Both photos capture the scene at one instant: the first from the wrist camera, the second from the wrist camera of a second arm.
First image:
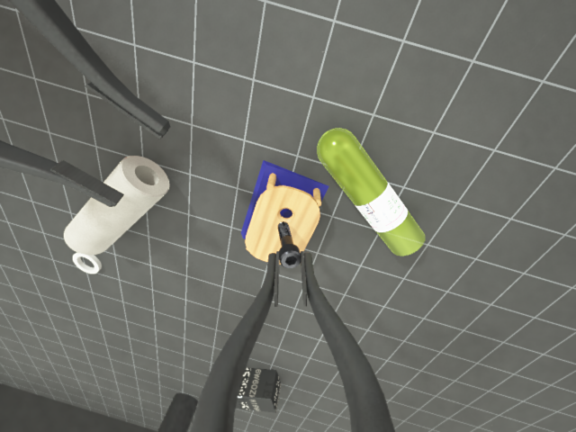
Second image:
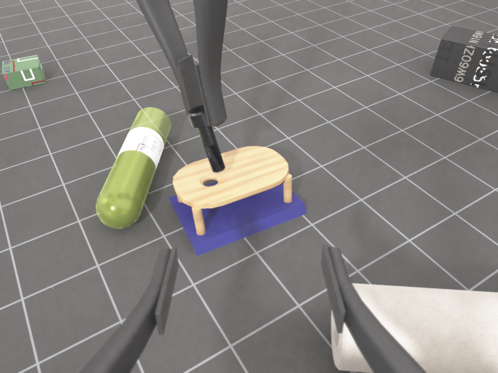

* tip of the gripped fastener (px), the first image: [283, 226]
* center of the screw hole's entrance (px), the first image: [286, 215]
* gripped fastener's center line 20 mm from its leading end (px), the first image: [287, 243]
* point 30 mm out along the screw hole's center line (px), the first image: [283, 243]
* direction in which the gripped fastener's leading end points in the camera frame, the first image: [-0.14, -0.48, 0.87]
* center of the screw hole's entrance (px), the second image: [210, 180]
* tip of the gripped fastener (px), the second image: [218, 169]
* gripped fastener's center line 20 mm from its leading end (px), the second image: [208, 138]
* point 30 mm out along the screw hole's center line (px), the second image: [202, 133]
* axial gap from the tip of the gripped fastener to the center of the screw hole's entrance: 5.1 mm
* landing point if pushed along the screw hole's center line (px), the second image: [219, 176]
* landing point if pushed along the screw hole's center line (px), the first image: [283, 222]

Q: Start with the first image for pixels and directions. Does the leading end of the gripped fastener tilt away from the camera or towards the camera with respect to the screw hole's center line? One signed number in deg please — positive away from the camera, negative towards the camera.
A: 5

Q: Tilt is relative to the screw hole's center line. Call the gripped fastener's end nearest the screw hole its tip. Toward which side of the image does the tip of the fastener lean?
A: Left

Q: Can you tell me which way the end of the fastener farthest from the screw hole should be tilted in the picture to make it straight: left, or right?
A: Left

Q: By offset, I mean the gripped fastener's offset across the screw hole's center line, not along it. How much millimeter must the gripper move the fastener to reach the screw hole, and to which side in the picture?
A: 1.4 mm to the right

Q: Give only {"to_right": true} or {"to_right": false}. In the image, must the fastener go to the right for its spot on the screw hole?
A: {"to_right": true}

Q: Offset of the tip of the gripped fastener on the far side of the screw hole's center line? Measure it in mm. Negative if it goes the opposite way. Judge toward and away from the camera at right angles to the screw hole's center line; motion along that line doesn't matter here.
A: 6.0

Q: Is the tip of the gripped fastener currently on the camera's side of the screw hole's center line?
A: no
